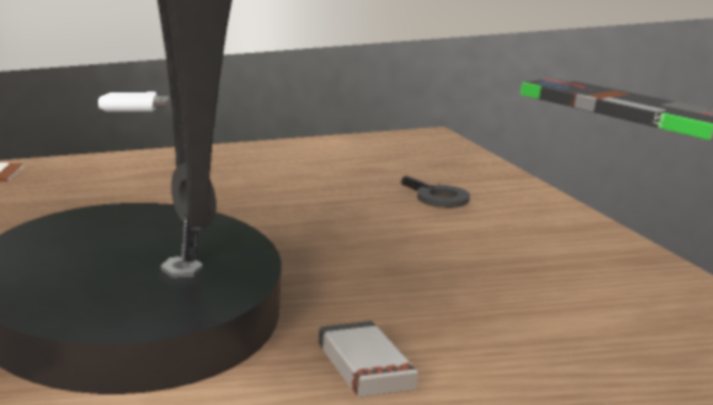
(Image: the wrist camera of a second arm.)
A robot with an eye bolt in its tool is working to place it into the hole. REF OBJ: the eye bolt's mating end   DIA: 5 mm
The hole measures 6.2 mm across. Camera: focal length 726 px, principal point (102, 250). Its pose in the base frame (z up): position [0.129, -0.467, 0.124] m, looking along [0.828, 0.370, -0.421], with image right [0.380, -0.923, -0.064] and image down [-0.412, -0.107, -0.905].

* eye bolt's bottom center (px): (188, 259)
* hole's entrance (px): (181, 264)
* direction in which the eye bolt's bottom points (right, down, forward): [0.00, 0.83, 0.55]
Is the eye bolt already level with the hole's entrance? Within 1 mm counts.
yes
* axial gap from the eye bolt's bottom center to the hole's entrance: 0.0005 m
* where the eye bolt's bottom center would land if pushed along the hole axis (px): (188, 260)
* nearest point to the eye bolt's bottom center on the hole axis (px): (181, 263)
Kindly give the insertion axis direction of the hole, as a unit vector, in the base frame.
[0.00, 0.00, -1.00]
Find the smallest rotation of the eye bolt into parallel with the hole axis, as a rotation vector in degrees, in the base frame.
[-6, 6, 0]
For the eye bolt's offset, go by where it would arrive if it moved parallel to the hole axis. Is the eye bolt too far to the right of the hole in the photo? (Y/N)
Y
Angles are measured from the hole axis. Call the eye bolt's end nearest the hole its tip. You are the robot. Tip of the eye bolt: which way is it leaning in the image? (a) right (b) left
b
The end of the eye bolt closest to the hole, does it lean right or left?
It leans left.
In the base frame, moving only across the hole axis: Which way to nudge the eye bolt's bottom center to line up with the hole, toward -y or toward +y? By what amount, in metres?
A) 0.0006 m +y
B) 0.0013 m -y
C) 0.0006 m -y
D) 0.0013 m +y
D
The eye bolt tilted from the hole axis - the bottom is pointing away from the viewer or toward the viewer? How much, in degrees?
away, 8 degrees
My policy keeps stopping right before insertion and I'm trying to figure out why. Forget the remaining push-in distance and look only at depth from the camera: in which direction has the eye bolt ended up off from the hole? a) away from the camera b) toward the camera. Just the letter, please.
a
